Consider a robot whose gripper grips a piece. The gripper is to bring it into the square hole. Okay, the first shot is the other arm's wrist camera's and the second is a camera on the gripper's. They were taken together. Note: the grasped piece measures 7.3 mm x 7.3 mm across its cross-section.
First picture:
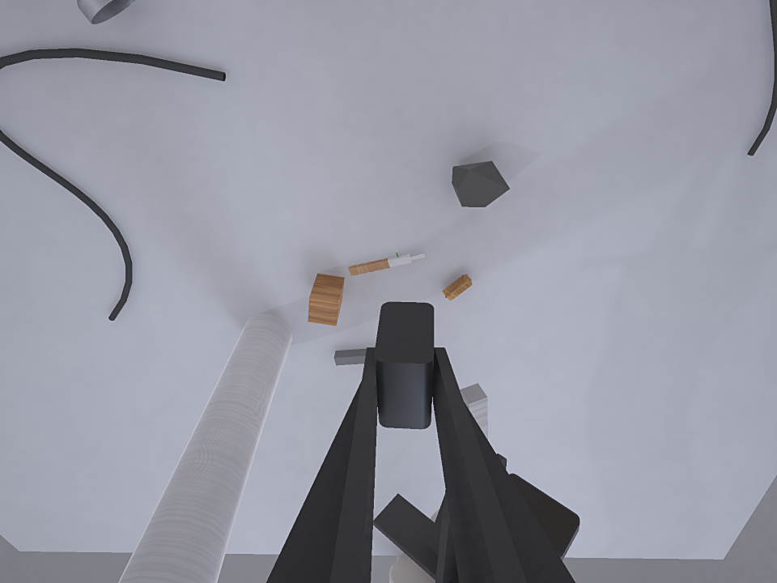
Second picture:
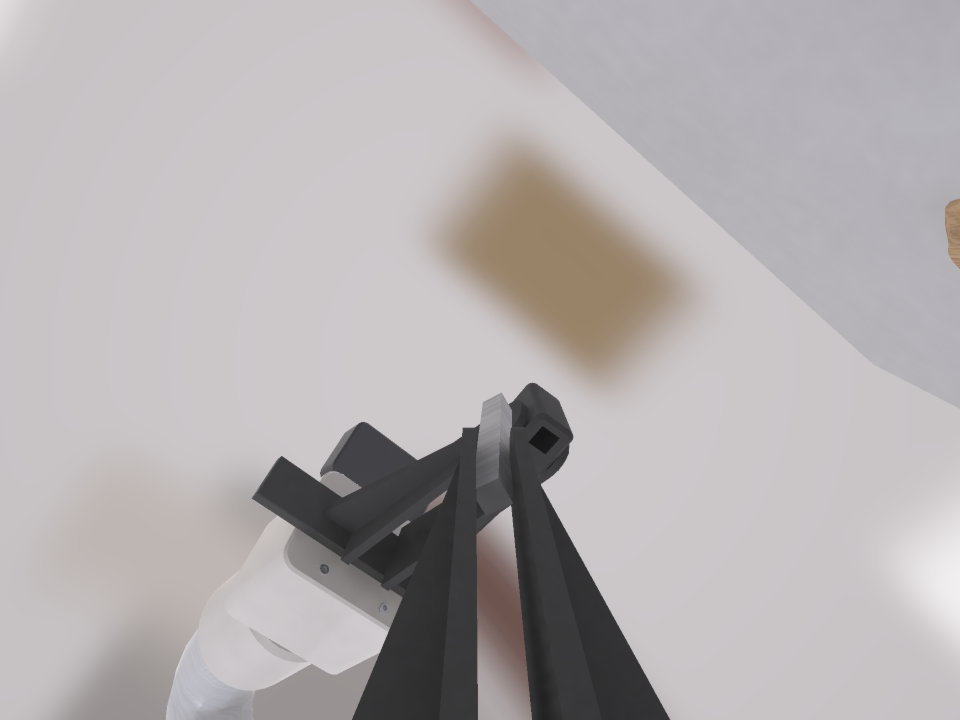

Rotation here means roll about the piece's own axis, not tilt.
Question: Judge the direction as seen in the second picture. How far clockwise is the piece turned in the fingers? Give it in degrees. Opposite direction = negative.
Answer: -29
